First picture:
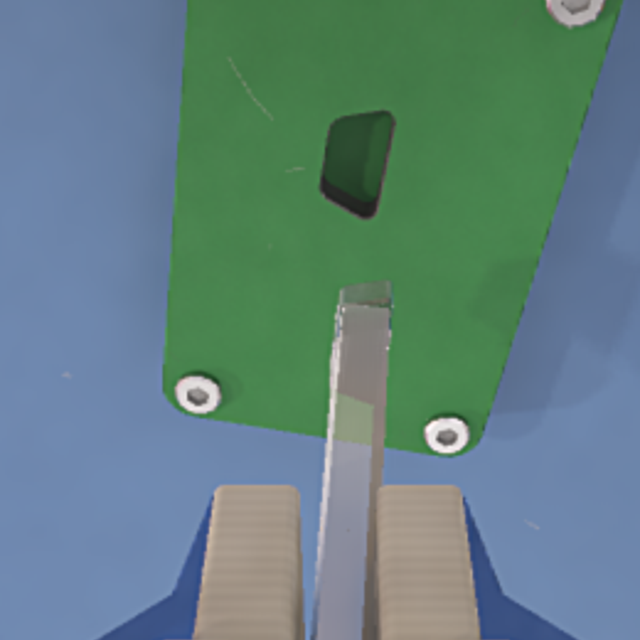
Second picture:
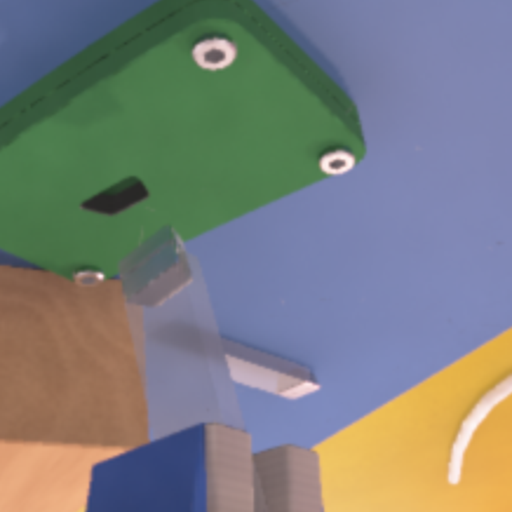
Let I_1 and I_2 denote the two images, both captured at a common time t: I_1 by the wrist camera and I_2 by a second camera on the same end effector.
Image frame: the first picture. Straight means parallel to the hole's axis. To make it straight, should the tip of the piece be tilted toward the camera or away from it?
The tip should be tilted 11.8° away from the camera.
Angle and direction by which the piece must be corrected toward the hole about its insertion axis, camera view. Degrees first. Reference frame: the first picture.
2.8° clockwise
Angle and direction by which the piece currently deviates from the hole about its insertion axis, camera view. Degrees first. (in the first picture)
2.8° counterclockwise
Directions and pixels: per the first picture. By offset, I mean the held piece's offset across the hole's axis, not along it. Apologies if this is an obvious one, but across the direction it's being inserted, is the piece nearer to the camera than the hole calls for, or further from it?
further
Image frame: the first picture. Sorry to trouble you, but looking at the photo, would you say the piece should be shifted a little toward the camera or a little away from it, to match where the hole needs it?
toward
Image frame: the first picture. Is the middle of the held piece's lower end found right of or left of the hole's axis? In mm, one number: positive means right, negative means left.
+2
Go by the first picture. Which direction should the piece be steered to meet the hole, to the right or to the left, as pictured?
It should be steered to the left.
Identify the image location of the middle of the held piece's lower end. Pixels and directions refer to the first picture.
(361, 314)
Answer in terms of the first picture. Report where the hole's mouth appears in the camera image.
(355, 163)
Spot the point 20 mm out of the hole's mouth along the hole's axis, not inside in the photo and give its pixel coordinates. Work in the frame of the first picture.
(348, 242)
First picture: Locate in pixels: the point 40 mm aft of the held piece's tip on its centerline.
(342, 610)
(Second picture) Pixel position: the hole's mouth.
(118, 198)
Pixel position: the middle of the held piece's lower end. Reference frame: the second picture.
(153, 249)
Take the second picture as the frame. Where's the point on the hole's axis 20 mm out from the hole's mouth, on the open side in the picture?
(121, 293)
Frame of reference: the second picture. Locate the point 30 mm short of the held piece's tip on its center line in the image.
(191, 404)
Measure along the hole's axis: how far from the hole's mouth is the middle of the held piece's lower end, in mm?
17 mm
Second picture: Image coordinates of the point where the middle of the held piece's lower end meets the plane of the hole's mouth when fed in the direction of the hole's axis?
(149, 167)
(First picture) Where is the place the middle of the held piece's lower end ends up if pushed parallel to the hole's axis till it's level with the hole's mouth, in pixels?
(366, 245)
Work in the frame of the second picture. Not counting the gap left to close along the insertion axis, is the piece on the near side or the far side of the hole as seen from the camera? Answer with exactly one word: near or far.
near
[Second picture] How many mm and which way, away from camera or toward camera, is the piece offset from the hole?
9 mm toward the camera.
